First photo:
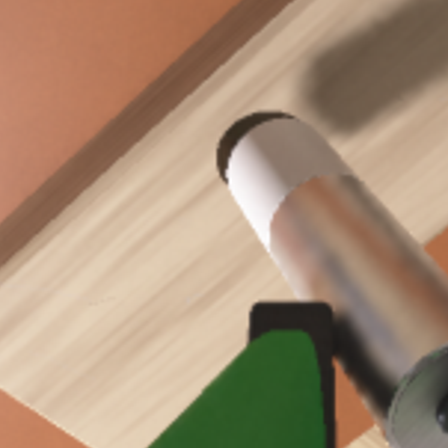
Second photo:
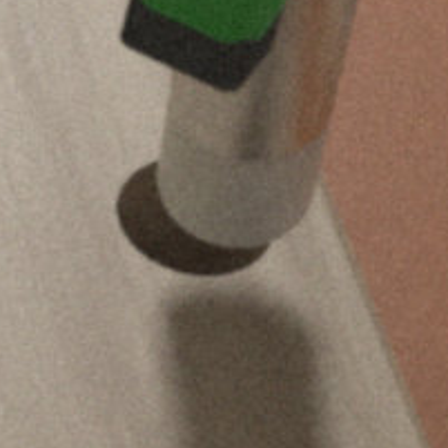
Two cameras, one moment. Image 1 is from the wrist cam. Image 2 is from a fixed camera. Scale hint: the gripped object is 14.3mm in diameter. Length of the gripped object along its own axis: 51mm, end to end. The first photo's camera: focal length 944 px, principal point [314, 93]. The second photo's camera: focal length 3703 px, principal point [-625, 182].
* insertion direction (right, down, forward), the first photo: [-0.11, -0.42, 0.90]
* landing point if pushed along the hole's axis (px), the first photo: [273, 138]
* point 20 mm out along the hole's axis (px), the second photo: [234, 72]
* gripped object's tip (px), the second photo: [235, 180]
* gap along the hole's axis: 8.0 mm
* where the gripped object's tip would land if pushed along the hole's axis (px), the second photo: [219, 235]
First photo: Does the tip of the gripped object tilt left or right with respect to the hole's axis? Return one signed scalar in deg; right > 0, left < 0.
-15
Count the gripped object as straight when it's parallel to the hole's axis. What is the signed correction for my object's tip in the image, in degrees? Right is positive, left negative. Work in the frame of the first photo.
15°
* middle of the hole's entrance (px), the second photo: [195, 215]
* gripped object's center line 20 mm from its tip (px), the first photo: [333, 239]
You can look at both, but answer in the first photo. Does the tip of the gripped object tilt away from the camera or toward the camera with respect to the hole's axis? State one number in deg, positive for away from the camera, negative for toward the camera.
0
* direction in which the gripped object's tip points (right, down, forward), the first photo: [-0.36, -0.37, 0.86]
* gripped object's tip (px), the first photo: [277, 165]
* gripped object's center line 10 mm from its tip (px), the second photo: [245, 129]
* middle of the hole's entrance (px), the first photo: [267, 157]
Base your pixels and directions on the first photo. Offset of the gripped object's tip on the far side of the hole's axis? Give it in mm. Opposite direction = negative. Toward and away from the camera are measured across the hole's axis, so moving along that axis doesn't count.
-2.9
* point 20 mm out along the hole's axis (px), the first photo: [277, 233]
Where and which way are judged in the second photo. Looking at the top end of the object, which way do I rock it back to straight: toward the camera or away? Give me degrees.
Away from the camera, 15°
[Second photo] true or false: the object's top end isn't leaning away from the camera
true
